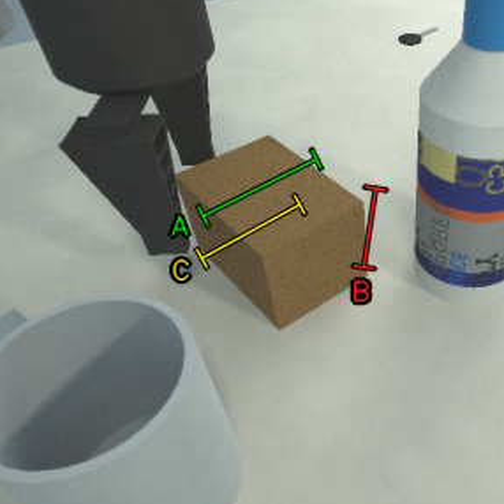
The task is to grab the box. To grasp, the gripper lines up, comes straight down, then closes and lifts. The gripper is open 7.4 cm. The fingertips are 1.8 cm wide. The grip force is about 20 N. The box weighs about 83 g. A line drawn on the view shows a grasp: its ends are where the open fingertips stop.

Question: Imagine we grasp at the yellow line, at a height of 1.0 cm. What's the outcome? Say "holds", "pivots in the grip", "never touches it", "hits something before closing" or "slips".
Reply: holds
